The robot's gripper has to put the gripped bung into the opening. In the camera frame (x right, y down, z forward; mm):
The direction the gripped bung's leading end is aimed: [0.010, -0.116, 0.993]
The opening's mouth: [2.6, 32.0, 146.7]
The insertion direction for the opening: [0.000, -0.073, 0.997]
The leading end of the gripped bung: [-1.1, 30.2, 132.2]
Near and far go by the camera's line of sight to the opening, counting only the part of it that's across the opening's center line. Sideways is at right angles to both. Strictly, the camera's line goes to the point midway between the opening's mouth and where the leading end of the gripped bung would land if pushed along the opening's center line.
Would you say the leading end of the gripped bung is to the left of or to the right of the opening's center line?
Left
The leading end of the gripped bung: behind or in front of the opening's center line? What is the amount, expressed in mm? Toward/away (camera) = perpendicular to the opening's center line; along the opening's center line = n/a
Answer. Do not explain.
In front, 2.9 mm
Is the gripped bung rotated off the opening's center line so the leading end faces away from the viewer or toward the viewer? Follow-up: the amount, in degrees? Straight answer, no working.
Toward, 2°
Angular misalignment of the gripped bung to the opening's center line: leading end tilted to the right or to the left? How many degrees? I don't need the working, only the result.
Right, 1°
